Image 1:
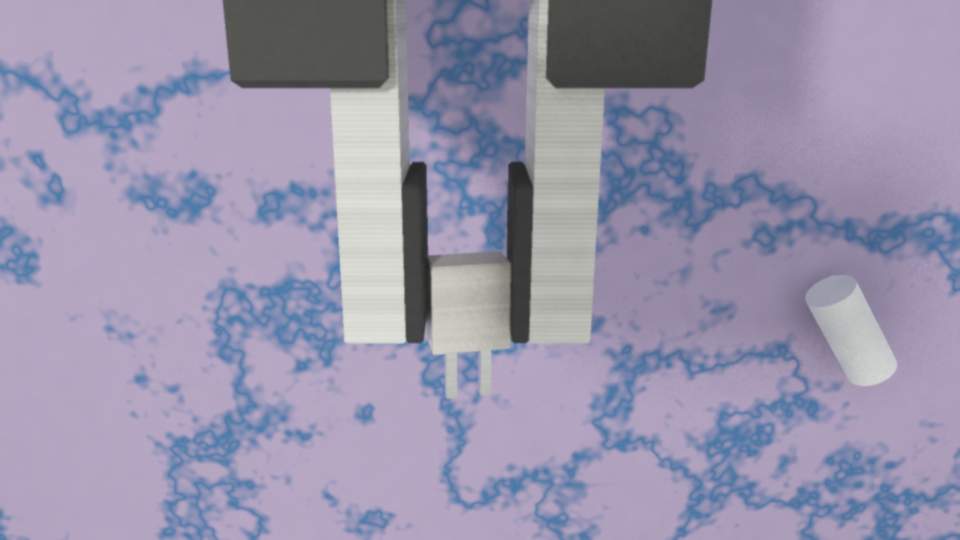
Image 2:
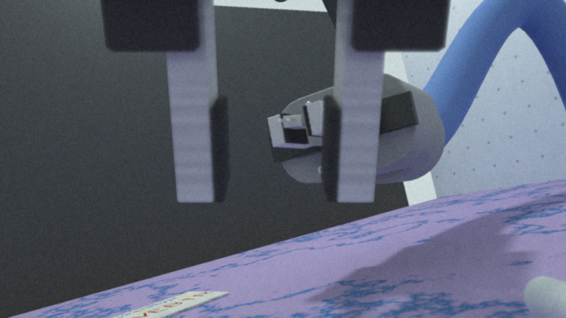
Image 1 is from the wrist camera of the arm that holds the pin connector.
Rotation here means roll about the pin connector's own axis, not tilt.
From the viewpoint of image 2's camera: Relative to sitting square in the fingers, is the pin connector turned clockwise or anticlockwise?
clockwise
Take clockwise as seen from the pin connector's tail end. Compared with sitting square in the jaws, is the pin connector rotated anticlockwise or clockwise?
anticlockwise
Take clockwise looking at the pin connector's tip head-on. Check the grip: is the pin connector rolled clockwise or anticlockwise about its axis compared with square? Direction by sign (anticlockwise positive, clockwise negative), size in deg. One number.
-11
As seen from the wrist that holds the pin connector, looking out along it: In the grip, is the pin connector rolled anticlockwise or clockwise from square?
anticlockwise
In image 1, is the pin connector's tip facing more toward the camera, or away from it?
away
